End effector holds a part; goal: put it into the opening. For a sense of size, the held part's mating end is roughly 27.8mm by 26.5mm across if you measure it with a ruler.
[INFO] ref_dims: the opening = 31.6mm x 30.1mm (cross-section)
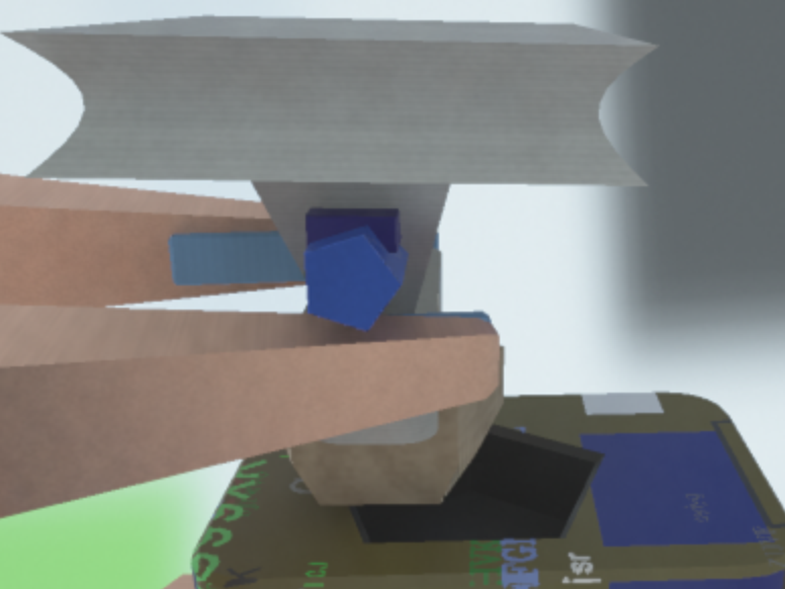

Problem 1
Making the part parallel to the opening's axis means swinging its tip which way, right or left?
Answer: Right
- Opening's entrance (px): [467, 477]
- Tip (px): [386, 467]
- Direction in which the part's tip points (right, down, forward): [-0.02, 0.92, 0.39]
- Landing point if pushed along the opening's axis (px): [386, 478]
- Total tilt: 2°
